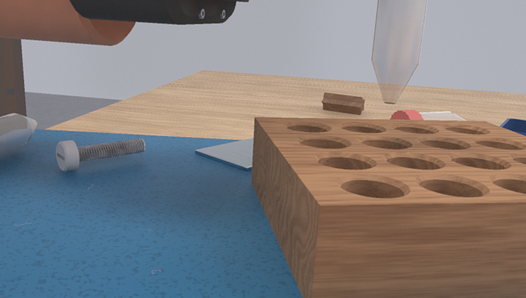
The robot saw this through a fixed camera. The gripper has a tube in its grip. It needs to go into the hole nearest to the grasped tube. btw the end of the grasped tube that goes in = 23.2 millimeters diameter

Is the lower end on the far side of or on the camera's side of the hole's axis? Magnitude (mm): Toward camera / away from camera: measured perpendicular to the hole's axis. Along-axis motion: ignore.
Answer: Can't tell exactly from this view: probably between 9.0 mm to the camera's side and 1.0 mm to the far side. I'd look again from closer, or from another side.
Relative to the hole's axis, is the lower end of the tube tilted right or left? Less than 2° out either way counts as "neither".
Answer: neither
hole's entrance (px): (384, 141)
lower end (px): (389, 103)
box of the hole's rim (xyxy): [361, 136, 408, 148]
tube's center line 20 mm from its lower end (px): (394, 63)
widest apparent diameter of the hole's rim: 47 px
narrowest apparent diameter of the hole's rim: 11 px
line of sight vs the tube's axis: 81°
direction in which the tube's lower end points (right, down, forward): [-0.05, 0.96, 0.26]
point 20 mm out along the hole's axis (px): (389, 103)
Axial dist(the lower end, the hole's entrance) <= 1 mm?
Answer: no
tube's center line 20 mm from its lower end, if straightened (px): (394, 63)
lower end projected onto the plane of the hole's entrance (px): (385, 142)
